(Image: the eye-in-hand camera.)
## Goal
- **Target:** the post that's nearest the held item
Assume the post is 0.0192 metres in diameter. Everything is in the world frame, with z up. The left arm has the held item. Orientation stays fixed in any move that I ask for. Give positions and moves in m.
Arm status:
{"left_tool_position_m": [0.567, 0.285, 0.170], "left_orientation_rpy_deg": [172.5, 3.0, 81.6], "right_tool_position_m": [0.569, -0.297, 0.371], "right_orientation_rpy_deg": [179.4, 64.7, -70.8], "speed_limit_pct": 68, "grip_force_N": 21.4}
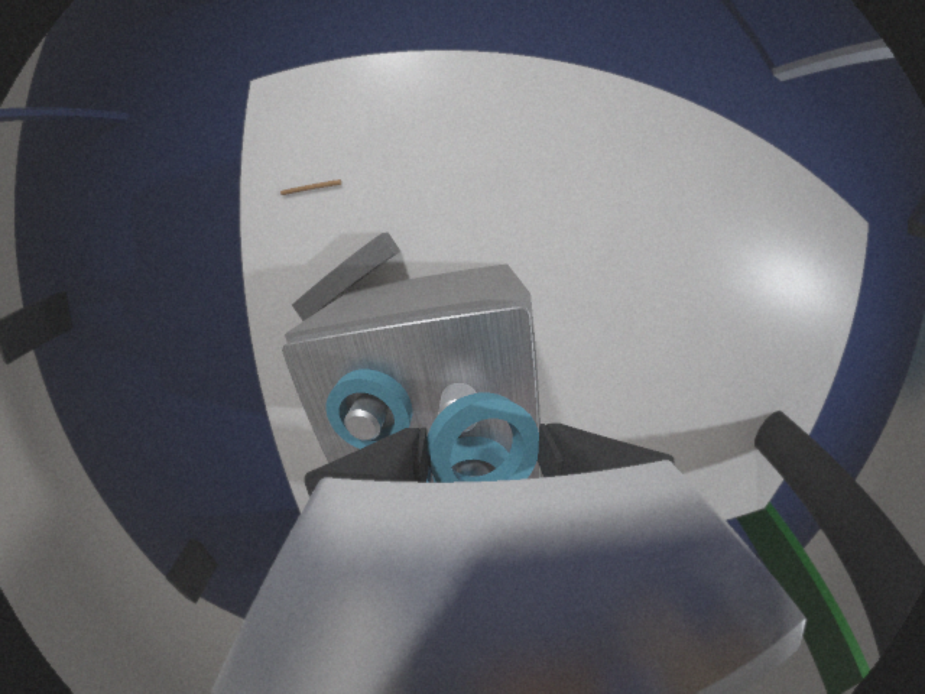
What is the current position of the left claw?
[0.567, 0.285, 0.170]

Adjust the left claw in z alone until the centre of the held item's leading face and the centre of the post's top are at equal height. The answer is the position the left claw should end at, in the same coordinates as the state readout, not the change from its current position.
[0.567, 0.285, 0.153]
